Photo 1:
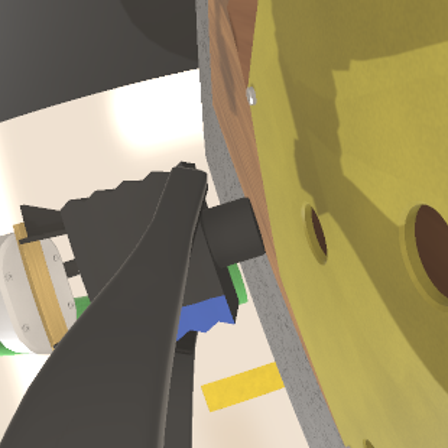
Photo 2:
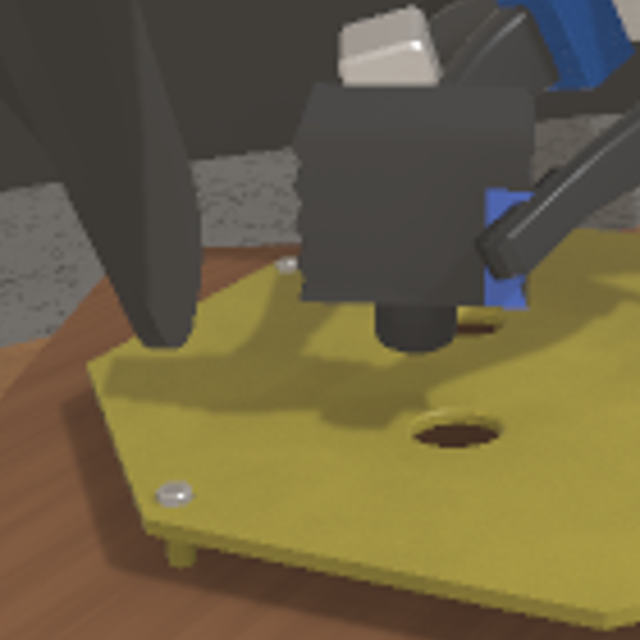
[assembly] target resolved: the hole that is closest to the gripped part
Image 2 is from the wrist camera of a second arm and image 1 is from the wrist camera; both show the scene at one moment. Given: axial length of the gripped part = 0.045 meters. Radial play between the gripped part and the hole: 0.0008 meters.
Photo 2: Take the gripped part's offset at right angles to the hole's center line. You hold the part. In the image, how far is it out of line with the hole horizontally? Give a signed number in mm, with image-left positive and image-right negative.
+7 mm
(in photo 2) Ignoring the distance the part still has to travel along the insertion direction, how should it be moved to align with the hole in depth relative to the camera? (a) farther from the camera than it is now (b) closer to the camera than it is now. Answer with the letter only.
b
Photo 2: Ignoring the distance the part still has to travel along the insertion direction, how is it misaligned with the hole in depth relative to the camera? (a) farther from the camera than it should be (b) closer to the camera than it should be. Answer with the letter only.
a
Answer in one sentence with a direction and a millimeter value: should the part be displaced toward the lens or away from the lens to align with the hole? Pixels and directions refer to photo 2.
It should be displaced 8 mm toward the lens.
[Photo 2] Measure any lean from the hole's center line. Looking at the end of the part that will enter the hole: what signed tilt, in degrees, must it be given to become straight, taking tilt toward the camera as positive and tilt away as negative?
12°
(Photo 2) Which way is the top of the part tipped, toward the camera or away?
toward
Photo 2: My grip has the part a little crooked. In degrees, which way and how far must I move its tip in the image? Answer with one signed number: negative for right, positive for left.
-2°
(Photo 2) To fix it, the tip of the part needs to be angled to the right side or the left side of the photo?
It needs to be angled to the right side.
